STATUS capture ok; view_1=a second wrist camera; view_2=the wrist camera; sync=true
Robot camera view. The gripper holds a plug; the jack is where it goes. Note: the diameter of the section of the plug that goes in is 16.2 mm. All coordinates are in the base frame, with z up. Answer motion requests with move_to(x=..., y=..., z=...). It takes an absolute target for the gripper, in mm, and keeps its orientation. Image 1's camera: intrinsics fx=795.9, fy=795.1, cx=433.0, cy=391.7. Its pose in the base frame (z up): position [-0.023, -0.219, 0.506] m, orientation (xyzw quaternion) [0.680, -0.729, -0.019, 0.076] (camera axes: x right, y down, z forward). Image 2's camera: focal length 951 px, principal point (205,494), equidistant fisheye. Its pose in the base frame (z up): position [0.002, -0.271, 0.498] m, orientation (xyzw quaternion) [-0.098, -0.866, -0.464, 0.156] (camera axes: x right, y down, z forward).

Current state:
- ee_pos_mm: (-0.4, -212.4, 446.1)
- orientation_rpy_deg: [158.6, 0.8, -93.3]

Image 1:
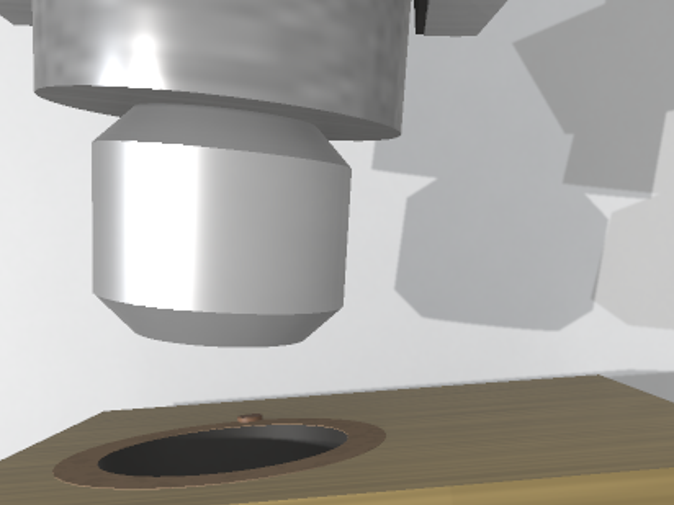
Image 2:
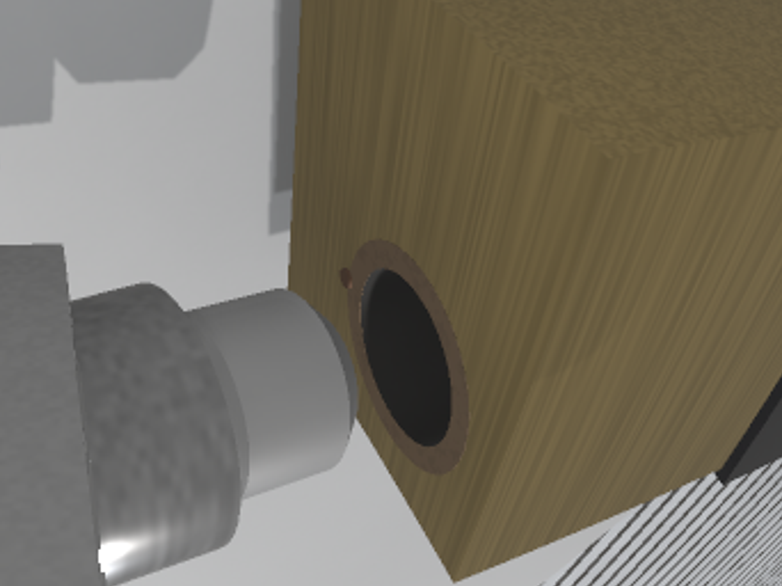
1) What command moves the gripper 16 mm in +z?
move_to(x=-0.4, y=-212.4, z=462.1)

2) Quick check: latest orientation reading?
[158.6, 0.8, -93.3]

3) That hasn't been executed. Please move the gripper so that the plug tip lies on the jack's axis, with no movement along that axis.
move_to(x=-0.4, y=-212.2, z=447.0)
